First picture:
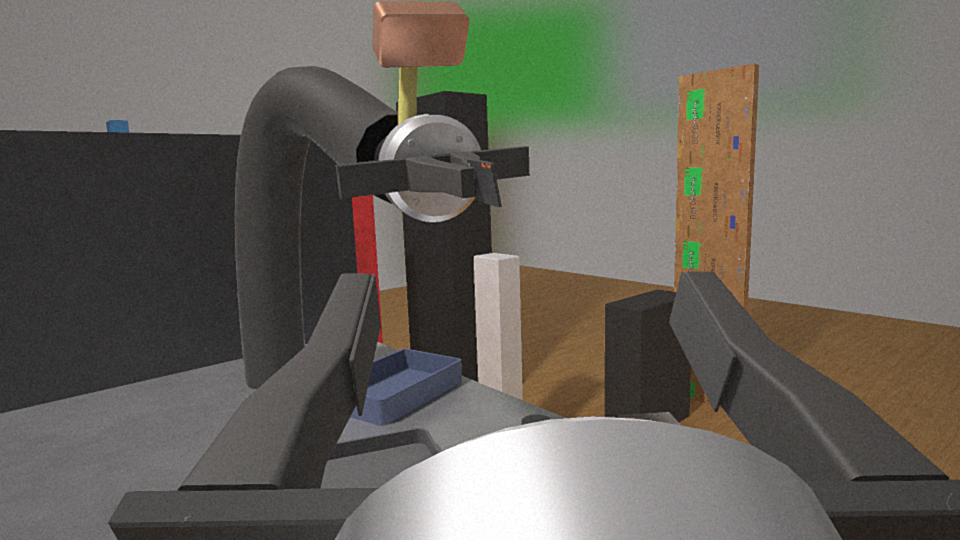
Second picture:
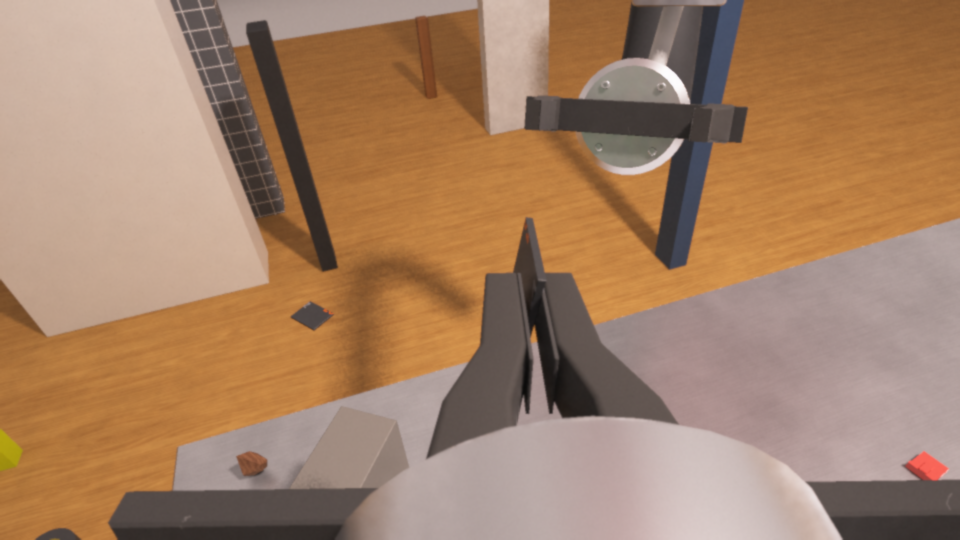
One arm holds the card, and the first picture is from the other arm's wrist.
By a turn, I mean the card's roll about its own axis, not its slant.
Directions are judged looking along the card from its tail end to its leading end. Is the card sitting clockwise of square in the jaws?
yes
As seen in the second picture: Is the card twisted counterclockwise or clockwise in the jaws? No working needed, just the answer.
clockwise
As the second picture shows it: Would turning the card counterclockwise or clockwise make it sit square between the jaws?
counterclockwise
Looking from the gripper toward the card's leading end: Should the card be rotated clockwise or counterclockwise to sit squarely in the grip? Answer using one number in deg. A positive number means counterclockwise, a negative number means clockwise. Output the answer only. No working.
+9
